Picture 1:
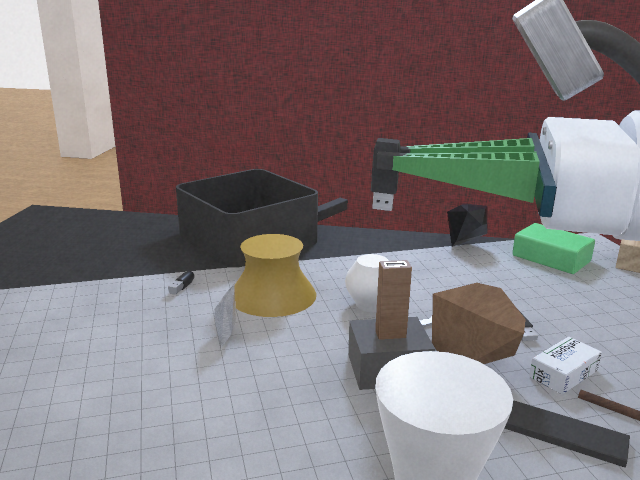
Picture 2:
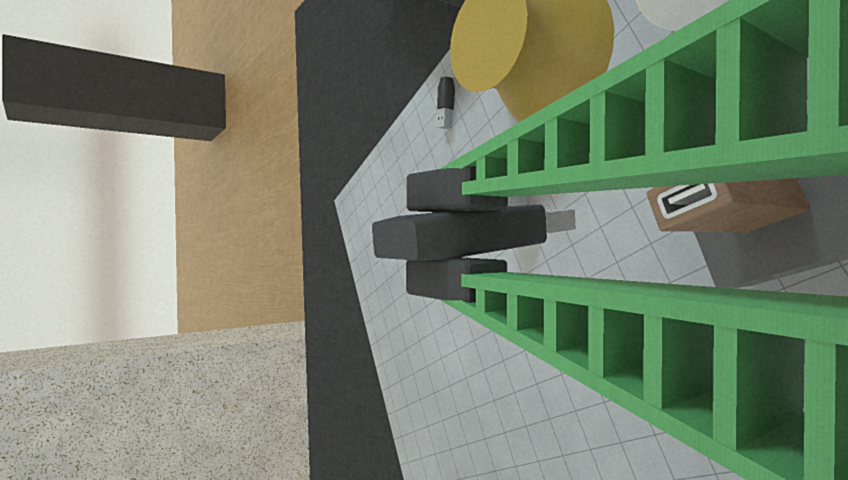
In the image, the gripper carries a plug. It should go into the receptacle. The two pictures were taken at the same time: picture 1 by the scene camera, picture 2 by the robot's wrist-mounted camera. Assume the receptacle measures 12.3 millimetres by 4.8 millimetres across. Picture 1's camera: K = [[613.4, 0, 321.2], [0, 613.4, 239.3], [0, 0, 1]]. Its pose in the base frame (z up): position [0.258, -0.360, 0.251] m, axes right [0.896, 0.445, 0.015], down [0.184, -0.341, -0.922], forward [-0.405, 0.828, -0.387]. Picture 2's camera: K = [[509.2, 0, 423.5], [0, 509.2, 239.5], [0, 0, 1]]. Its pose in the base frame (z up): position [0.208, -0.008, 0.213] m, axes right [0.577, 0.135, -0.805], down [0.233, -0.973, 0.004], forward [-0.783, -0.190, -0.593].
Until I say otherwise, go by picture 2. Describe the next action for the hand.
Tilt the plug's rear end 5 degrees up in the image and 3 degrees farther from the camera, pivoting on its tip. Roll it 21 degrees counterclockwise, as seen from its rear end. Move the plug 7.3 mm up in the image and 9.2 mm closer to the camera. Then guide it straight in.
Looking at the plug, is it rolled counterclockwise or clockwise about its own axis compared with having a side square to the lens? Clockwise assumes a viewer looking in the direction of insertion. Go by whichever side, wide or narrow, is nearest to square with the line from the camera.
Clockwise
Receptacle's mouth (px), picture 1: (395, 264)
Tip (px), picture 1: (382, 208)
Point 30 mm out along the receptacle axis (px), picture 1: (398, 221)
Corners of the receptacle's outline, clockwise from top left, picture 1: (385, 263), (403, 262), (405, 265), (387, 266)
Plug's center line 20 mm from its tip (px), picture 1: (384, 178)
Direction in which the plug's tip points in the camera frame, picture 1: [-0.03, 0.88, 0.48]
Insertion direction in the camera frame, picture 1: [-0.01, 0.92, 0.39]
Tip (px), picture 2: (553, 219)
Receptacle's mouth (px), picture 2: (685, 196)
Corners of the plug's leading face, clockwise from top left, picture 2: (531, 210), (575, 208), (576, 229), (532, 229)
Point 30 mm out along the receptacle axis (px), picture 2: (618, 190)
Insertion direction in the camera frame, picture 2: [0.81, 0.00, 0.59]
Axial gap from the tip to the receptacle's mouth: 39.9 mm
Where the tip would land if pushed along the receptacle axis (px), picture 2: (649, 222)
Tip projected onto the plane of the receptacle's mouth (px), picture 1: (379, 266)
